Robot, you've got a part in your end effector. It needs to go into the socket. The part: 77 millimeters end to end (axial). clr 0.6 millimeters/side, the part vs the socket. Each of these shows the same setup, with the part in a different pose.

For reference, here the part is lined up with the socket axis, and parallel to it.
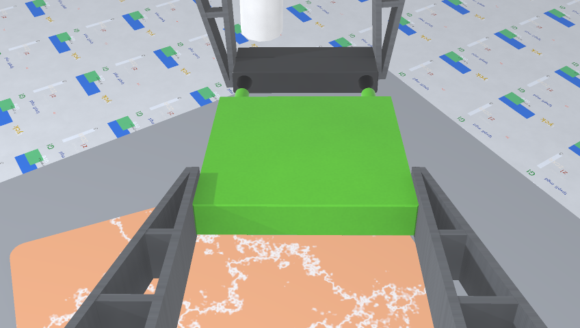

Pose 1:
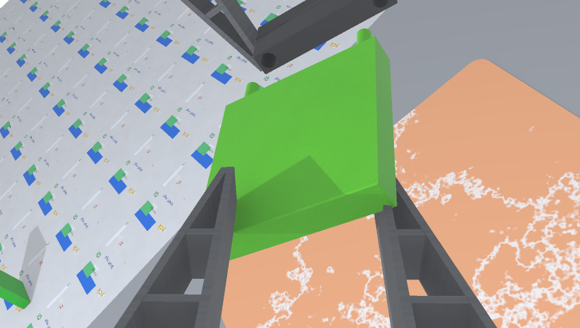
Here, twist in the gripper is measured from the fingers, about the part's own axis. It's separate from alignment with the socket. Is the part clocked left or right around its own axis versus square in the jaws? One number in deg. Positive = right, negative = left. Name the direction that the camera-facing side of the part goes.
-32
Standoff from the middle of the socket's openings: 9.4 mm
